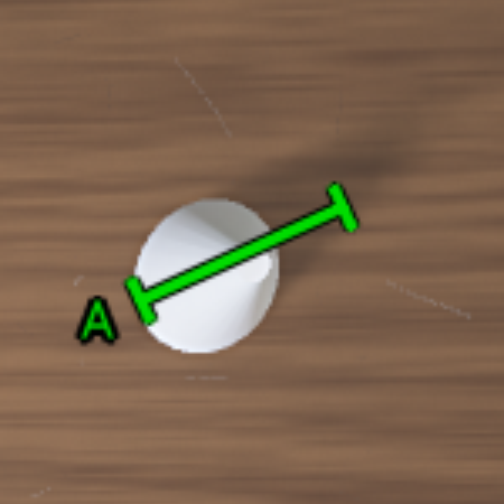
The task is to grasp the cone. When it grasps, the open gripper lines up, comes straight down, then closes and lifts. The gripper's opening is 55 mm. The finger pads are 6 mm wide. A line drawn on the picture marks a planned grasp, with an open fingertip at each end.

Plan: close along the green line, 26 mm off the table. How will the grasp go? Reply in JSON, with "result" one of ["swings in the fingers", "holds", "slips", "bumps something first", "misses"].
{"result": "holds"}
